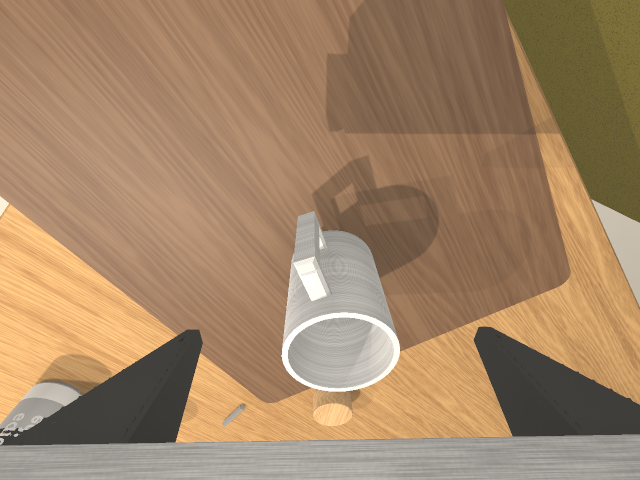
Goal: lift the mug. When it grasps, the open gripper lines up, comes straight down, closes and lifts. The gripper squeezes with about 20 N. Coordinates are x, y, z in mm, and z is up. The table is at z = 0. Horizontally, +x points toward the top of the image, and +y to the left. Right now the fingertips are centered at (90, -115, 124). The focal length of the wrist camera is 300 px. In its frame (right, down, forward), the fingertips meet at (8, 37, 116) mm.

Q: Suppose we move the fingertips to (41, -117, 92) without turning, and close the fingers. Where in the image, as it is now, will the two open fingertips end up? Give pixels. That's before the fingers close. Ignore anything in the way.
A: (241, 352) and (430, 350)

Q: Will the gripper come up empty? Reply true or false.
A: true

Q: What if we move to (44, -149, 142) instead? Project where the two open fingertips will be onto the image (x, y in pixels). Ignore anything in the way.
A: (294, 448) and (549, 443)

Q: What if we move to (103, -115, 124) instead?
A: (193, 311) and (485, 308)

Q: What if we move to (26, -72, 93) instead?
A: (166, 373) and (349, 370)

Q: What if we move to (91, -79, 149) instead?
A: (56, 397) and (399, 392)
